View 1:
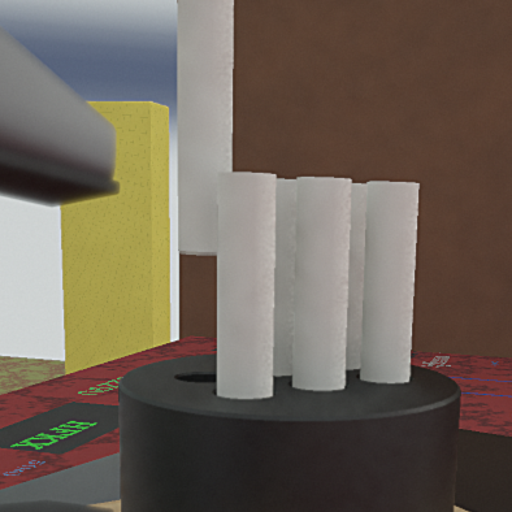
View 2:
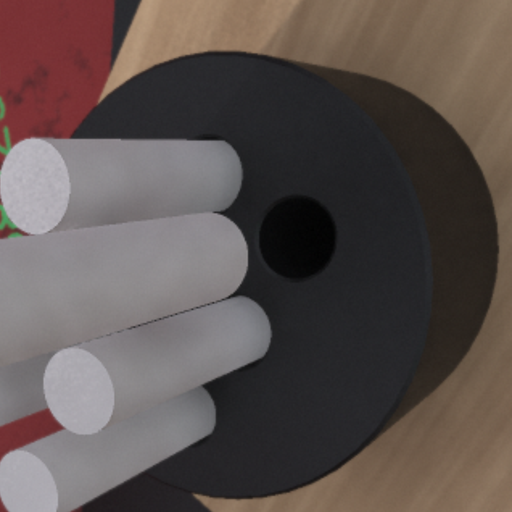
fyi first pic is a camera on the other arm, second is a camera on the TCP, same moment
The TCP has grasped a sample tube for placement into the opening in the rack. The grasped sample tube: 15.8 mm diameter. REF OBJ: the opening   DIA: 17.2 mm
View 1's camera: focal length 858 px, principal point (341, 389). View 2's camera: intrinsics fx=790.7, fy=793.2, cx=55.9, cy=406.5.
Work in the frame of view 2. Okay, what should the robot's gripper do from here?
It's lined up and straight, so guide it straight in.
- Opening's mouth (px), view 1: (204, 376)
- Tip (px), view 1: (204, 254)
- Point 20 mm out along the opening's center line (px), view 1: (204, 312)
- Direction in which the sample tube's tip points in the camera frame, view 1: [-0.04, 0.98, 0.20]
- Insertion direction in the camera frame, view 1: [-0.03, 0.98, 0.20]
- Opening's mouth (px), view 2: (294, 239)
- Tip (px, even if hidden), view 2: (210, 257)
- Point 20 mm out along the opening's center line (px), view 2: (253, 248)
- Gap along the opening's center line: 38 mm
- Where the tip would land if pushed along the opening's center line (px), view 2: (294, 239)
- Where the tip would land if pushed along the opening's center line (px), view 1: (204, 376)
